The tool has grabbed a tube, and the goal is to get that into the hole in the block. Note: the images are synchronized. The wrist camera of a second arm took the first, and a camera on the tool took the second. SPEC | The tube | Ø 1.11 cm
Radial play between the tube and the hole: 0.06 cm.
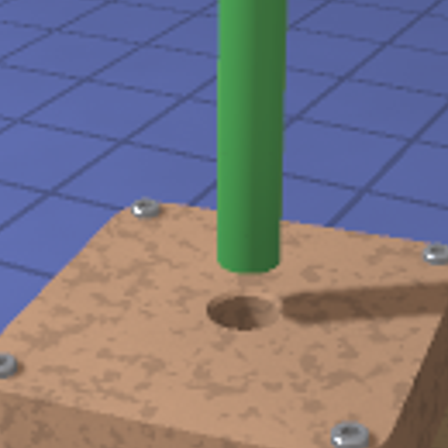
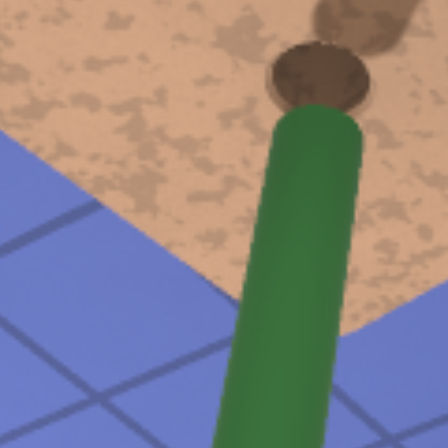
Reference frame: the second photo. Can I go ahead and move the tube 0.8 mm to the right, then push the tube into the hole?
No. That move goes the wrong way. Shift the tube 0.8 mm to the left. Then guide it straight in.
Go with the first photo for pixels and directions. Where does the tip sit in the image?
(249, 259)
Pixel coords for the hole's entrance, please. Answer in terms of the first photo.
(245, 309)
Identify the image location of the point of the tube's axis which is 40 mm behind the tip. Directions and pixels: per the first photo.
(252, 40)
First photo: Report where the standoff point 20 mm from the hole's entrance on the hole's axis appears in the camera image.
(244, 209)
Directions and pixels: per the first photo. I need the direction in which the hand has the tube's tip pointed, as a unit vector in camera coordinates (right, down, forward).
[-0.05, 0.89, 0.45]
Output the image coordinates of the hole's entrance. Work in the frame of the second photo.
(320, 83)
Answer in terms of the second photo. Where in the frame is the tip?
(318, 139)
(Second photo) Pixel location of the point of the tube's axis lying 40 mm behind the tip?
(276, 396)
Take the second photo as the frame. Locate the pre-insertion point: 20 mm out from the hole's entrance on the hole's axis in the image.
(302, 196)
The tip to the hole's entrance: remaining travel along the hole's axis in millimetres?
10.5 mm
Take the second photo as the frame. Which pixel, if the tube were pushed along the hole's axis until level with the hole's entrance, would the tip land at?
(327, 82)
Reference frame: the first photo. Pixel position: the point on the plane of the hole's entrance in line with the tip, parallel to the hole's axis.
(249, 311)
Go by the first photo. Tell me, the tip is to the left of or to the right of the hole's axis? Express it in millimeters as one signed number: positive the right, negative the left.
0.7
